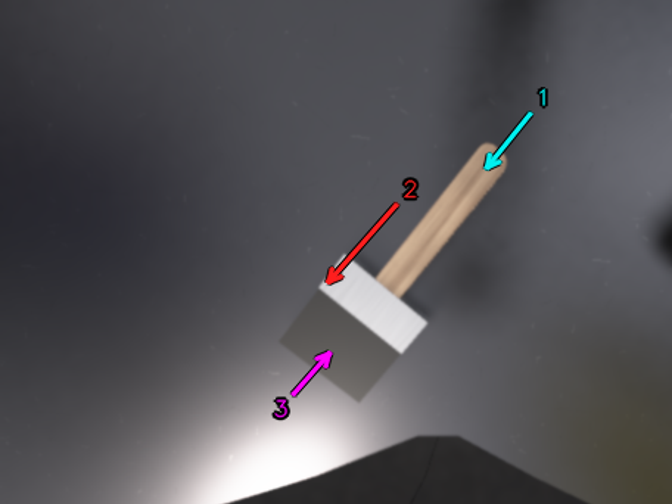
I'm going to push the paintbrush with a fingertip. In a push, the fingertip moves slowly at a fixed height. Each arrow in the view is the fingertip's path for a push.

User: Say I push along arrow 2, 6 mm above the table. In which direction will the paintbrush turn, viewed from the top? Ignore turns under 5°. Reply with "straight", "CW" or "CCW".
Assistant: CCW
